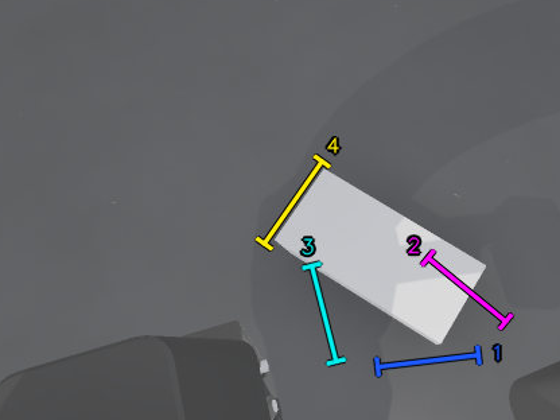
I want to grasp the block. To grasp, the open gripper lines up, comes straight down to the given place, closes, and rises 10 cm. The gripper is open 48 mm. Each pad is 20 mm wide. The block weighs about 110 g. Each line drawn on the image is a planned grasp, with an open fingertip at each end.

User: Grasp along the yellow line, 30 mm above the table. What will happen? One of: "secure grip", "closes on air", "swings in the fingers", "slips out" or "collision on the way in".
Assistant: secure grip
